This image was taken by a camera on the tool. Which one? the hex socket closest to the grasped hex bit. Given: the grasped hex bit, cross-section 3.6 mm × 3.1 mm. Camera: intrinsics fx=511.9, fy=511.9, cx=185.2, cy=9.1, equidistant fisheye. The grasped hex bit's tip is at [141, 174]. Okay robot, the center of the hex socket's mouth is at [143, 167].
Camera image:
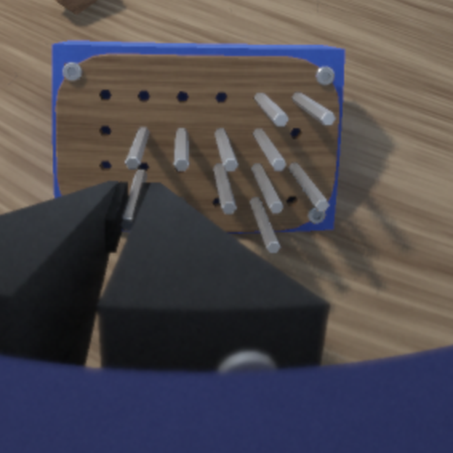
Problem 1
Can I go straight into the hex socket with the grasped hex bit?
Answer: Yes. It's lined up and straight, so slide it straight in.
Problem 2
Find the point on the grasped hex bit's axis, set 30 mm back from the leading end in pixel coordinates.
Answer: [131, 212]
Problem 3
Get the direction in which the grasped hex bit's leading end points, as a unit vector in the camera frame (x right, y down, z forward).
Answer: [0.00, 0.02, 1.00]
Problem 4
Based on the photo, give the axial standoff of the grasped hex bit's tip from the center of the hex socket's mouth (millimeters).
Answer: 7 mm
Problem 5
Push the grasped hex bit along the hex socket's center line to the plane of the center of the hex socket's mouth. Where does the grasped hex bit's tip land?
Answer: [143, 167]
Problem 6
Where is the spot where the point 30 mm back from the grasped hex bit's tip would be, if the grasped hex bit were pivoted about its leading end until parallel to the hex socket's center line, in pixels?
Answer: [131, 212]
